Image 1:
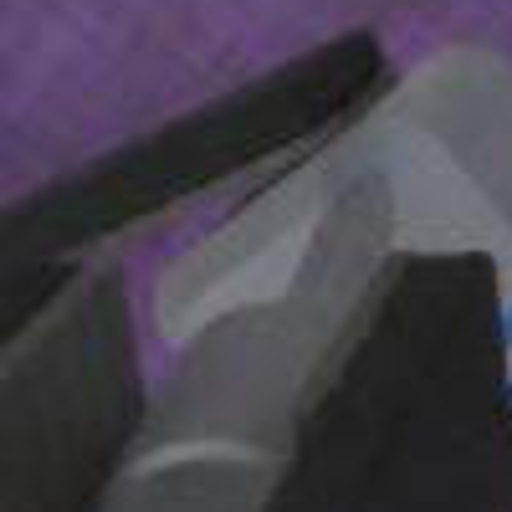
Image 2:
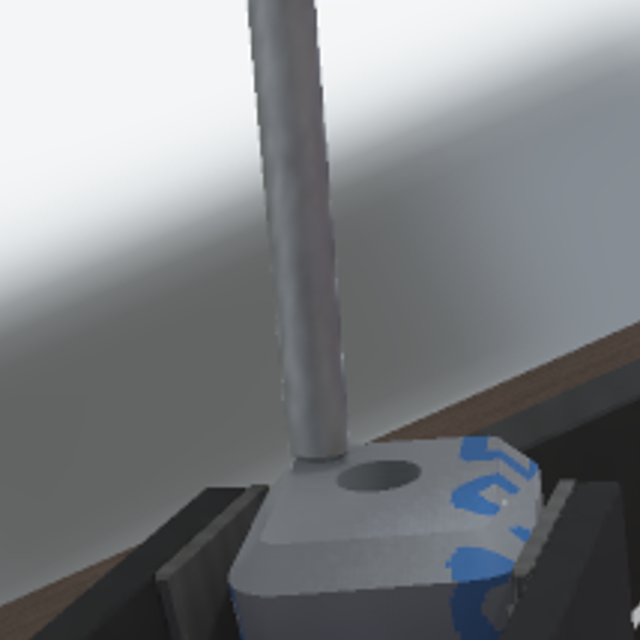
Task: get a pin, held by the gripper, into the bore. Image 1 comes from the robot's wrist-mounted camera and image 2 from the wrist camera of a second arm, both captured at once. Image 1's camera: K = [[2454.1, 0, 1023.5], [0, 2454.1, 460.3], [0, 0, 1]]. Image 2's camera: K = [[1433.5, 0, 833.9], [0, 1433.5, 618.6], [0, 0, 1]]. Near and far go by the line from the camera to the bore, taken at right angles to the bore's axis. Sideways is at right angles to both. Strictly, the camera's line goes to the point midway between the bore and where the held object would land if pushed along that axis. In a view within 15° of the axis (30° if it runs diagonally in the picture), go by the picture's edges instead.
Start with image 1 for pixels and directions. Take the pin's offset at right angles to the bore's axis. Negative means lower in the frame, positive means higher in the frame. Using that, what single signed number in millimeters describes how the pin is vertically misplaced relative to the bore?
+5.4 mm
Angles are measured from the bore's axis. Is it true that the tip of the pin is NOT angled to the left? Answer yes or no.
no
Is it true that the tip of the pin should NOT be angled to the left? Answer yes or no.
yes
